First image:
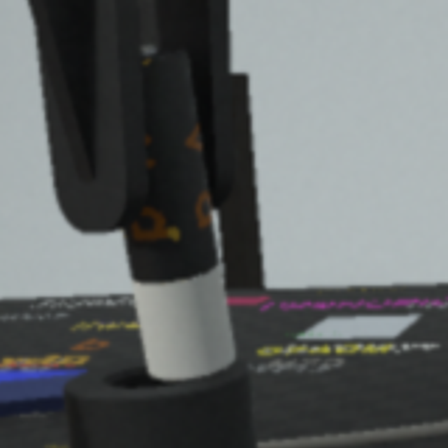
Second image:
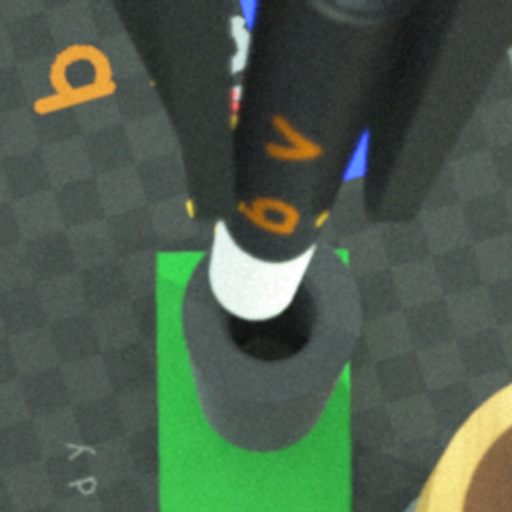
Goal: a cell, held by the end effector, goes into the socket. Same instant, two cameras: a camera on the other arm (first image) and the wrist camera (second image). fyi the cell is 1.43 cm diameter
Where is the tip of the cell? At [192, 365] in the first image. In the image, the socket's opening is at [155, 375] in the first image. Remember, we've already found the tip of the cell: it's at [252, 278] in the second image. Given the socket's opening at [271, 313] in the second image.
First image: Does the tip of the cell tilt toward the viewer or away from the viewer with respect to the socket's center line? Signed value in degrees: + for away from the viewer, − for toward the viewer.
+7
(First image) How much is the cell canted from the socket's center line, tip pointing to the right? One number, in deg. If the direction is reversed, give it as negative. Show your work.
Tip at [192, 365]
30 mm back along its center line: [160, 183]
If it were straight, that would be at [174, 178]
The difference has a component of 14.6 px to the left
At about 6.38 px/mm, that's 14.6 / 6.38 = 2.3 mm
Its tail end leans asin(2.3 / 30) = 4° that way, so its tip points to the right
Answer: +4
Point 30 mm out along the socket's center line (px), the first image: [137, 190]
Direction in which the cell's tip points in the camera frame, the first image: [0.10, 0.94, 0.33]
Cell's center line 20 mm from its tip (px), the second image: [278, 194]
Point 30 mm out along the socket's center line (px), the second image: [285, 193]
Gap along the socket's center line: 1.3 mm
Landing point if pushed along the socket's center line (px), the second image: [252, 281]
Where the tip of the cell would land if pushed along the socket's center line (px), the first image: [193, 372]
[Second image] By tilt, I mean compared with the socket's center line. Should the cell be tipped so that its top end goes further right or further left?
left
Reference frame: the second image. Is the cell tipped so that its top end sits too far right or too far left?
right
